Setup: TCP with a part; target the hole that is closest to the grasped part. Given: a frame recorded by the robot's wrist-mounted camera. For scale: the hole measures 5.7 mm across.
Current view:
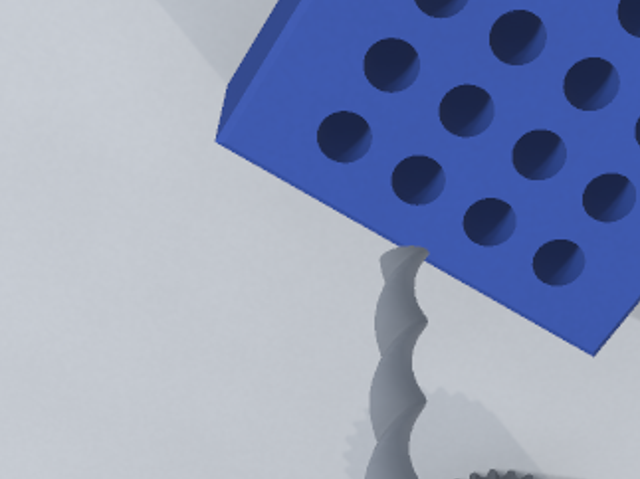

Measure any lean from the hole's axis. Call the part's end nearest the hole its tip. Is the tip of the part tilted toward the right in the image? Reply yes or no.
yes

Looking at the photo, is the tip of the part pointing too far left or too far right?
It's pointing too far right.

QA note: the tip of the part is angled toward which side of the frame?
Right

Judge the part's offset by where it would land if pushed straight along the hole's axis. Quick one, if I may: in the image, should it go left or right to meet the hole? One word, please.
left

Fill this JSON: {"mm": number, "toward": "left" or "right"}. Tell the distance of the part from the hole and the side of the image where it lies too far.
{"mm": 1, "toward": "right"}

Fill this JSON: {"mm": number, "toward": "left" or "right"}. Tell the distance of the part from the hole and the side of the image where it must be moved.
{"mm": 1, "toward": "left"}

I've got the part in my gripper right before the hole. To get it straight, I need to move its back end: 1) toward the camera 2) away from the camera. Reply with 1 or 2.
1

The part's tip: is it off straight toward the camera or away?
Toward, by 4°.

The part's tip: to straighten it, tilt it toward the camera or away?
Away, by 4°.
